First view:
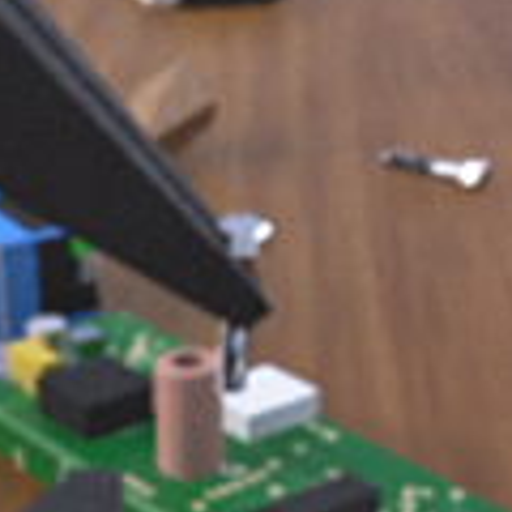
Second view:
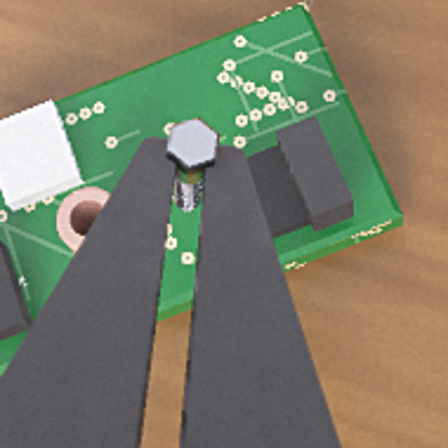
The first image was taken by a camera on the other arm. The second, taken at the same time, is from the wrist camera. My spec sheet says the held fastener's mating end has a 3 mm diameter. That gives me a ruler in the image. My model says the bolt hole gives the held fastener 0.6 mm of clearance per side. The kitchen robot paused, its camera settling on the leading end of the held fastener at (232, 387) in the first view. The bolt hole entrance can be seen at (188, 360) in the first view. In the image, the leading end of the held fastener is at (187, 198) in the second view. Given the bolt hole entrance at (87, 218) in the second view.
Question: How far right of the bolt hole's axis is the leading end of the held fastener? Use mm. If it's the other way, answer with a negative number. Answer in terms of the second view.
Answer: 11.1

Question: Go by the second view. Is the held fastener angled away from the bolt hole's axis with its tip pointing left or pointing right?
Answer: left

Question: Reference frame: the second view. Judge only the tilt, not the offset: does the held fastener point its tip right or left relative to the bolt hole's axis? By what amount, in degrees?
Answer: left, 9°

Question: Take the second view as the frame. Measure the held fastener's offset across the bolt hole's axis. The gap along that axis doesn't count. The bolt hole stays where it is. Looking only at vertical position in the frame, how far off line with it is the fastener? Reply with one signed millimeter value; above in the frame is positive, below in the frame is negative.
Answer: +1.3 mm

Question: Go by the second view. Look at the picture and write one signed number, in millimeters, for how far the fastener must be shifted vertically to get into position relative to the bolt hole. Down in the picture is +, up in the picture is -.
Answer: +1.3 mm
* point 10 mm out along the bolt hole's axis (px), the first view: (186, 273)
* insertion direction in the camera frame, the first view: [-0.02, 0.90, 0.44]
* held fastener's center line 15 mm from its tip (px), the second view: (192, 154)
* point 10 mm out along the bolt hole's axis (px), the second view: (68, 194)
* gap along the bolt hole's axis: 1.5 mm
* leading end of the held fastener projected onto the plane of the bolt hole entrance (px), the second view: (189, 202)
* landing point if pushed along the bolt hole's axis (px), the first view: (232, 400)

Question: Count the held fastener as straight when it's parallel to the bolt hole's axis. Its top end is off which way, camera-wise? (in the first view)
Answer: Toward the camera.

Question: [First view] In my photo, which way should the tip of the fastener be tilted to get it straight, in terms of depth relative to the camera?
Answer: Toward the camera
